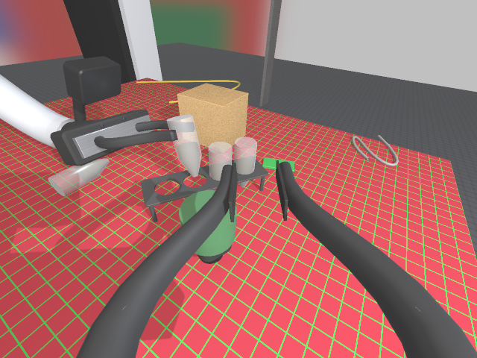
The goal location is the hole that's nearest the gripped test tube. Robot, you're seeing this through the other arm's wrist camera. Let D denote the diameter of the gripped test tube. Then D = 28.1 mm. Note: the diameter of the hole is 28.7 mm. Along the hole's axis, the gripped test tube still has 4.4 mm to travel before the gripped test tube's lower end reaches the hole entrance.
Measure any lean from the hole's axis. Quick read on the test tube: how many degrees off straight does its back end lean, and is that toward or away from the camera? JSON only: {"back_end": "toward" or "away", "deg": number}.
{"back_end": "away", "deg": 15}

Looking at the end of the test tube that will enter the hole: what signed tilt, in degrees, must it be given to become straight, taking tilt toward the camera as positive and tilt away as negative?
-15°

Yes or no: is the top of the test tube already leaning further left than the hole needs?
yes
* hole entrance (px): [194, 179]
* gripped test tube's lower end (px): [195, 175]
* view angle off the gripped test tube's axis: 67°
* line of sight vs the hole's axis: 51°
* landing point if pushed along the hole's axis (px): [195, 178]
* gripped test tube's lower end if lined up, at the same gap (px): [194, 177]
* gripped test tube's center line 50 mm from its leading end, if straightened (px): [191, 139]
